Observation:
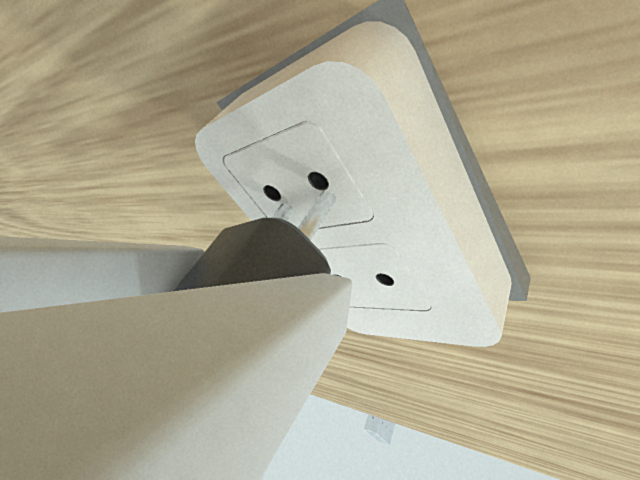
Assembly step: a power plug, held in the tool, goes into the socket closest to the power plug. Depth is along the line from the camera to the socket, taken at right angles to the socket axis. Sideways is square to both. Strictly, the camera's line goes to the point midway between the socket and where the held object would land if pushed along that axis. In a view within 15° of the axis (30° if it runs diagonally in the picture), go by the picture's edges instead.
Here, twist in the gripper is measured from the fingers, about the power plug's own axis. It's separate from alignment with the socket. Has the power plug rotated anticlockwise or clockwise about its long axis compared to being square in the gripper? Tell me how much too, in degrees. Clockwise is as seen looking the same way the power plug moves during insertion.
anticlockwise, 26°
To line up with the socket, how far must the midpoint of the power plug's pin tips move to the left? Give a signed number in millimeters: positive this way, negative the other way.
5.4
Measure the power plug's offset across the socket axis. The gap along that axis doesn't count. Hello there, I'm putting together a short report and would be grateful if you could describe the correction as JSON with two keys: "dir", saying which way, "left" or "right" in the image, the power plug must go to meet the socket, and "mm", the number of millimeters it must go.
{"dir": "left", "mm": 5.4}
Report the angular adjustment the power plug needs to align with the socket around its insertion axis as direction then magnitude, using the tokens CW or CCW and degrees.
CW 6
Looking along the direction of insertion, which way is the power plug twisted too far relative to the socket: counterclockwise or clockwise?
counterclockwise
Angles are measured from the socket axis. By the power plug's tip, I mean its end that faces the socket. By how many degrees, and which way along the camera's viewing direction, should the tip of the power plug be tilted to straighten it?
5° away from the camera
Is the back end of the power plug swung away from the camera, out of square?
Yes
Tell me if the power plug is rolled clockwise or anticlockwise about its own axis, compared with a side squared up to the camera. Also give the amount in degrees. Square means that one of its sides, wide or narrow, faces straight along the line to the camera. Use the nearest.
clockwise, 23°
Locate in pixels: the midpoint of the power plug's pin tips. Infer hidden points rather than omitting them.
(307, 202)
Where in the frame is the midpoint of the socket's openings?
(293, 187)
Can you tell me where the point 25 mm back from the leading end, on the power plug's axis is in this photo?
(258, 273)
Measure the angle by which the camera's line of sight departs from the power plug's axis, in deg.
58°
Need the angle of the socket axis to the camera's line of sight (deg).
52°
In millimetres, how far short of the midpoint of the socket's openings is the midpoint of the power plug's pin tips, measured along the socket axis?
2.5 mm
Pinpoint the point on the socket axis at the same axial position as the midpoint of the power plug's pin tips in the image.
(289, 193)
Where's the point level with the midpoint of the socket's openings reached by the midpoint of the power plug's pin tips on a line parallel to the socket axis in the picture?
(311, 196)
